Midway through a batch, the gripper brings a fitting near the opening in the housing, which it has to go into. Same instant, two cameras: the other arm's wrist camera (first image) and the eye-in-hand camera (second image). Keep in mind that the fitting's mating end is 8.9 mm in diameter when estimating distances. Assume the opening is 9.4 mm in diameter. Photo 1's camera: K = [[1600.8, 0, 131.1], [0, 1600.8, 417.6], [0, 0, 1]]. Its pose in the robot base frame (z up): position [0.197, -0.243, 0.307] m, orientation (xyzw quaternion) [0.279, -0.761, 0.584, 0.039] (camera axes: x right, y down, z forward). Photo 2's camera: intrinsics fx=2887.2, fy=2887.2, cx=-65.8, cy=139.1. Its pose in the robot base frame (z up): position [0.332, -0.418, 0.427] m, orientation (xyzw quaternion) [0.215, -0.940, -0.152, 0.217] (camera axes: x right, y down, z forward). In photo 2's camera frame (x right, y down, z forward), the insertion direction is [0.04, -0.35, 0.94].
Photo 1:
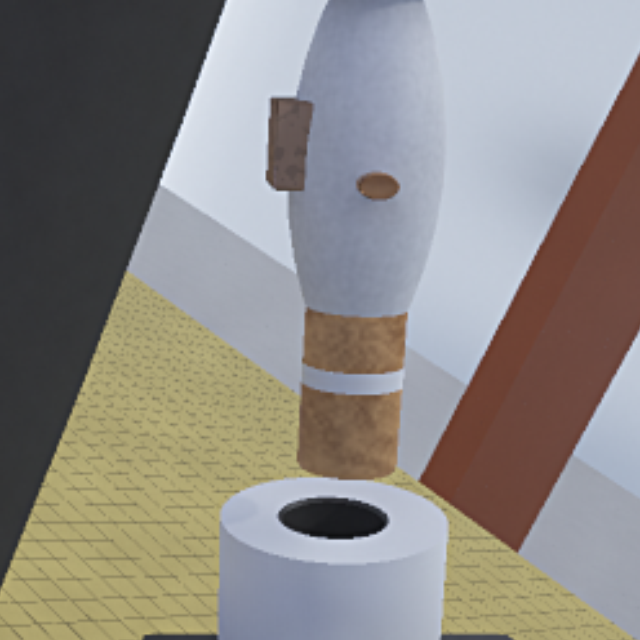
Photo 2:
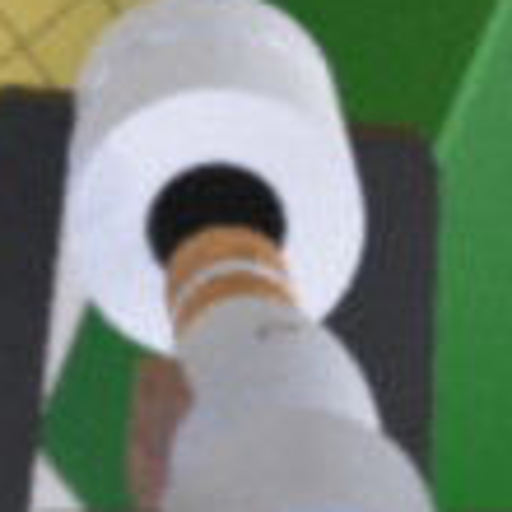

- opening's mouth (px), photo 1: (333, 517)
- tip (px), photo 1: (346, 466)
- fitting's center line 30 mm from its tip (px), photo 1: (367, 128)
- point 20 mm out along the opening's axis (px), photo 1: (342, 307)
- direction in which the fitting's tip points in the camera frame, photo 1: [-0.03, 0.97, 0.25]
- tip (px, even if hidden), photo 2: (226, 285)
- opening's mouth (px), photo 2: (216, 227)
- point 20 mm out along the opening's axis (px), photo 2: (230, 344)
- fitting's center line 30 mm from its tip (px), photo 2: (271, 452)
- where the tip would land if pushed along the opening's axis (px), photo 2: (222, 253)
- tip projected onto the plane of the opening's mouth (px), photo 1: (343, 525)
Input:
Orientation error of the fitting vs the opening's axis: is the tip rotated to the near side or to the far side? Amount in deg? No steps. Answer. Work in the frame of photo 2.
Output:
far side, 3.8 degrees
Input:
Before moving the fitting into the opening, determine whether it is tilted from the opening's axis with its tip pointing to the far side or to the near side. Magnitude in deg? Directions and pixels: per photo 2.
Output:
far side, 3.8 degrees
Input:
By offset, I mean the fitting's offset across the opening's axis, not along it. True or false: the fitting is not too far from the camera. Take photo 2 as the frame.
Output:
False
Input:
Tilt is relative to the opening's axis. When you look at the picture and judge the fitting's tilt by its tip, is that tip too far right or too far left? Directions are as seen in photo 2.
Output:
The tip is too far left.
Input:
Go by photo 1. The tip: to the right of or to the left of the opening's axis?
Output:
right
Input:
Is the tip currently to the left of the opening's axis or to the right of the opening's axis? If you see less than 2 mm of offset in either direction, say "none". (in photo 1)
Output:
none
